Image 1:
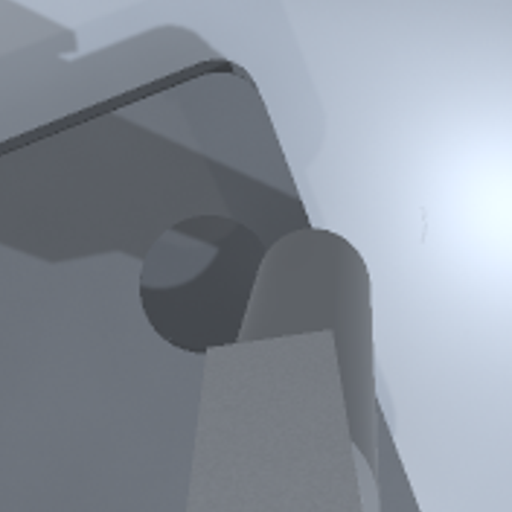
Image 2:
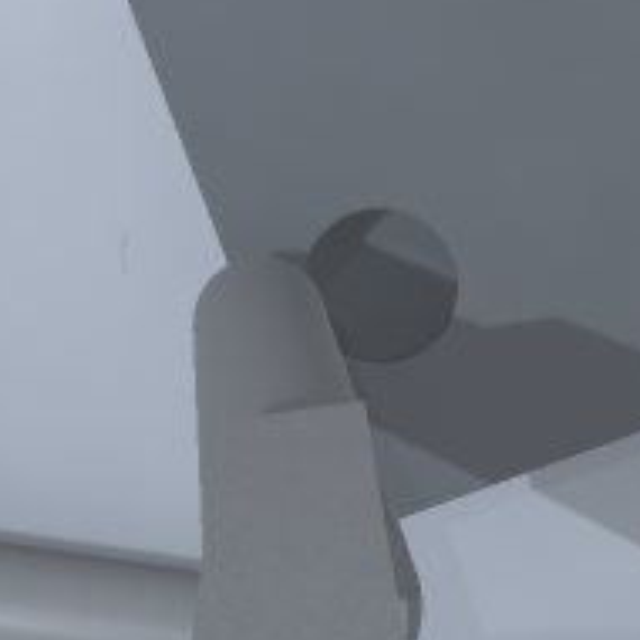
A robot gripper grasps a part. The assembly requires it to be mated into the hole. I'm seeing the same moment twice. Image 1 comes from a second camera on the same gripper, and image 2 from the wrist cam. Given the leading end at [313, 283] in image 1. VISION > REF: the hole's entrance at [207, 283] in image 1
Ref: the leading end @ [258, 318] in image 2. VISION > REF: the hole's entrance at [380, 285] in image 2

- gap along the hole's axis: 8.7 mm
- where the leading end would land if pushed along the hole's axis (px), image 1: [308, 268]
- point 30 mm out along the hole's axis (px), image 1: [209, 344]
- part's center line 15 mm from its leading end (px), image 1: [310, 313]

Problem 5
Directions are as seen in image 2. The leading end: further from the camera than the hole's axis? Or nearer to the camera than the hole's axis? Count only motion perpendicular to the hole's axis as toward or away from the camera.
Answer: further

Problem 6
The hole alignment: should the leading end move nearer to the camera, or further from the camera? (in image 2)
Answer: nearer

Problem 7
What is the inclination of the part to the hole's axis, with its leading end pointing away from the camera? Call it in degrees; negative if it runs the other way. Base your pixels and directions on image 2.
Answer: 1
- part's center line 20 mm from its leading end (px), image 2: [268, 371]
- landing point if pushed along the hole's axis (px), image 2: [262, 297]
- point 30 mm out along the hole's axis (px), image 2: [384, 363]

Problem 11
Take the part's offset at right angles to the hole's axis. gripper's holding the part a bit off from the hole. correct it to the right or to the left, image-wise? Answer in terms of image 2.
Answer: to the right
